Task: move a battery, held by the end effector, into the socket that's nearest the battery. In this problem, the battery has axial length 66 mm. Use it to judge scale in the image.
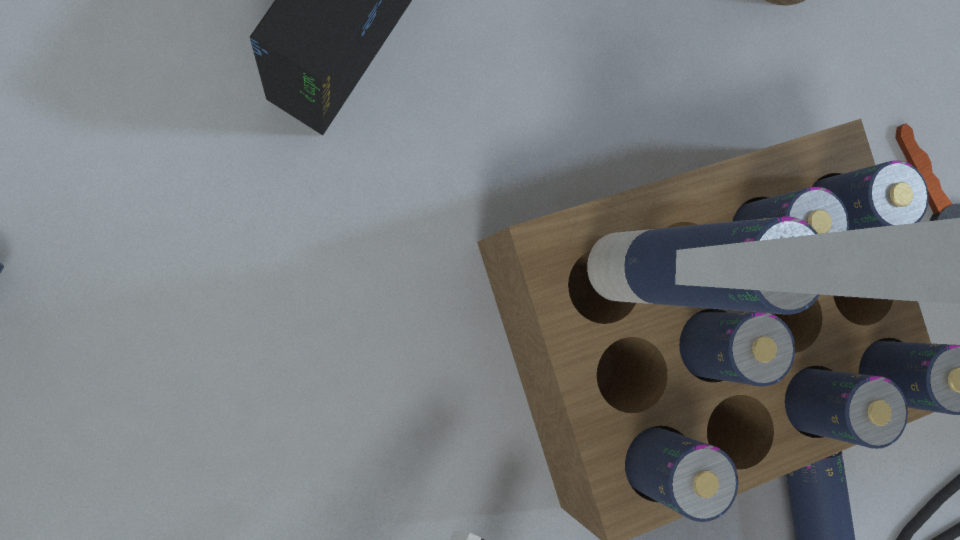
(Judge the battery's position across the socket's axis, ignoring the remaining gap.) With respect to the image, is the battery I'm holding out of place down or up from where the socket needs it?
up
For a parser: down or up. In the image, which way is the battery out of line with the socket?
up
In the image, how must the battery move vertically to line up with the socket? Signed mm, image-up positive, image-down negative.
-4.6 mm
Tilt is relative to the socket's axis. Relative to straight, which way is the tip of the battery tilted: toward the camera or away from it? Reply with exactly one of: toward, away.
toward
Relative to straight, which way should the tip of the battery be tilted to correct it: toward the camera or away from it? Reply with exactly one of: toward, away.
away
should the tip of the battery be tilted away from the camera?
yes
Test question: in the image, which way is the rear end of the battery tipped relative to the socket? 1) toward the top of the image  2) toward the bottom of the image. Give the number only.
2
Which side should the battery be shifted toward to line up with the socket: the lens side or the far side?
the lens side
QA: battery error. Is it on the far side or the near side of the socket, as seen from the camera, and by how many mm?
Far side, 3.2 mm
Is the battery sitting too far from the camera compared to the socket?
Yes
